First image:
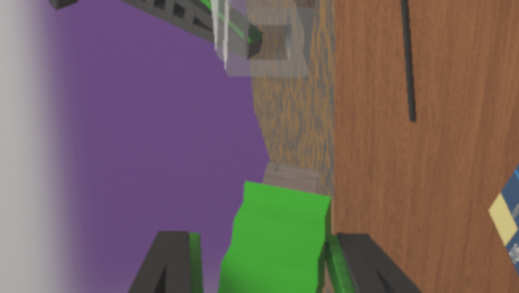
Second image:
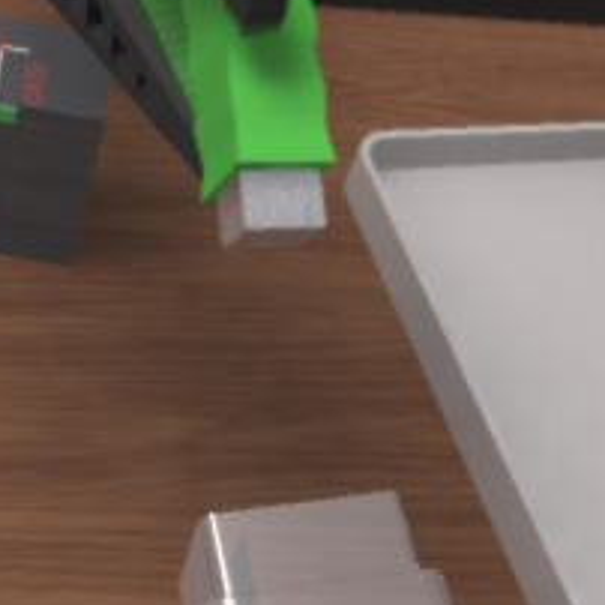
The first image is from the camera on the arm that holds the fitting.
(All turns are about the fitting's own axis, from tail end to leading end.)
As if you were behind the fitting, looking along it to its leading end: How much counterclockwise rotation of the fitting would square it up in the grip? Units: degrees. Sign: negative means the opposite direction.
-6
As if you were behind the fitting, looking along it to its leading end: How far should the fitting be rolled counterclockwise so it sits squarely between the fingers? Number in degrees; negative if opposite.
-6
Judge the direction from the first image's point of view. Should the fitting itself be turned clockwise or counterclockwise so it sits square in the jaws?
clockwise
